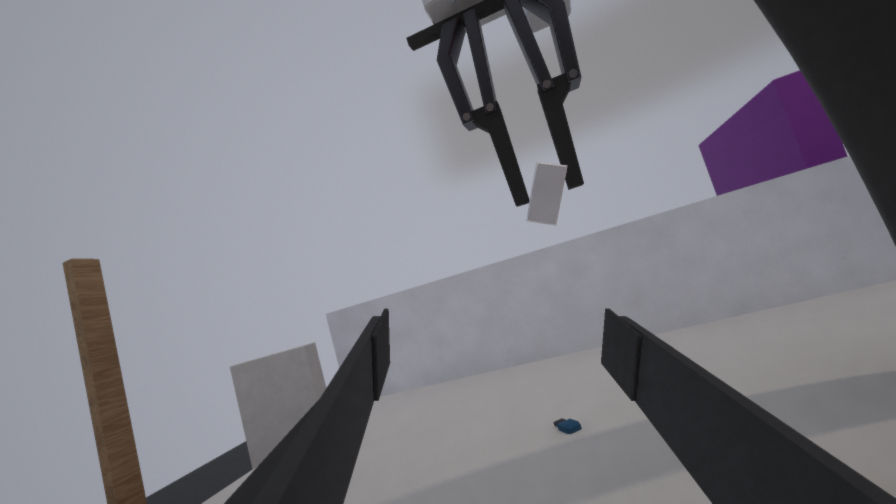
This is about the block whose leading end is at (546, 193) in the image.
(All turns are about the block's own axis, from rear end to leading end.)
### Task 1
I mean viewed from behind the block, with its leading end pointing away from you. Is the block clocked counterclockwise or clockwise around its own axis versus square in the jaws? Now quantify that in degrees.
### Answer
counterclockwise, 27°

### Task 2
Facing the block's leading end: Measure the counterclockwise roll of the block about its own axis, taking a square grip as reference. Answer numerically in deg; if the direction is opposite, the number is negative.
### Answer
-27
